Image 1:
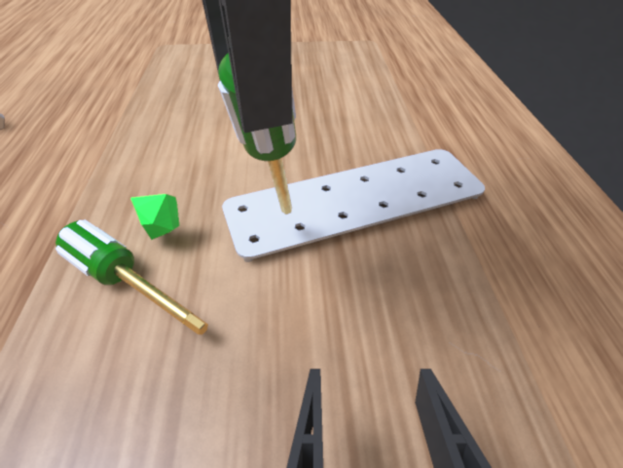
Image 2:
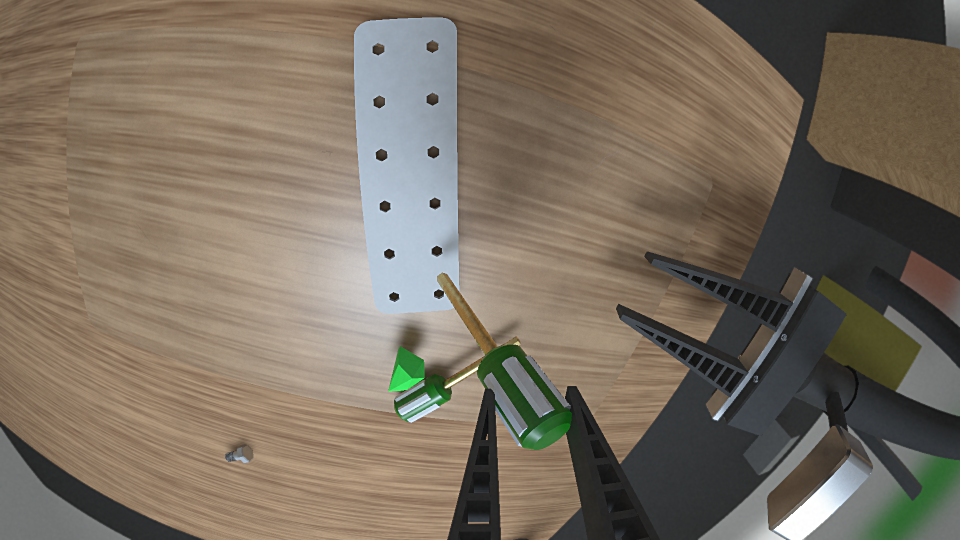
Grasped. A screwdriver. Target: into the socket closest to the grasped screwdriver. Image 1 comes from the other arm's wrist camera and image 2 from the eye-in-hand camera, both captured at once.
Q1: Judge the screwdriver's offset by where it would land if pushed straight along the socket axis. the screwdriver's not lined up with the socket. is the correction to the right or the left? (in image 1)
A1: to the right

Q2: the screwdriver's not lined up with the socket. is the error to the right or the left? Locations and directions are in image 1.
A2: to the left

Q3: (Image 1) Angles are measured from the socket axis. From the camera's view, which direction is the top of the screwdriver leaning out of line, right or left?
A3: Left

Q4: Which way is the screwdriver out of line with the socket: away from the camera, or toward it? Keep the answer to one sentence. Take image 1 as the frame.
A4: It is out of line toward the camera.

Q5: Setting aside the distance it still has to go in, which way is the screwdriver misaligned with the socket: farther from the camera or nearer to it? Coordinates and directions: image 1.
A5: Nearer

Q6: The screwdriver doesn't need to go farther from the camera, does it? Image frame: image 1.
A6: Yes, it does.

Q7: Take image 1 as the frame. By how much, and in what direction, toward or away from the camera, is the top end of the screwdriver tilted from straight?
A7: 20.3° toward the camera

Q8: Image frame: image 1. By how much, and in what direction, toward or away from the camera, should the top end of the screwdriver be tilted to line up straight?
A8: 20.3° away from the camera

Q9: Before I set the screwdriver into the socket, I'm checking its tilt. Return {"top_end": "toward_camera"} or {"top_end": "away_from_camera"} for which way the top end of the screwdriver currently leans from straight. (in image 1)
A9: {"top_end": "toward_camera"}
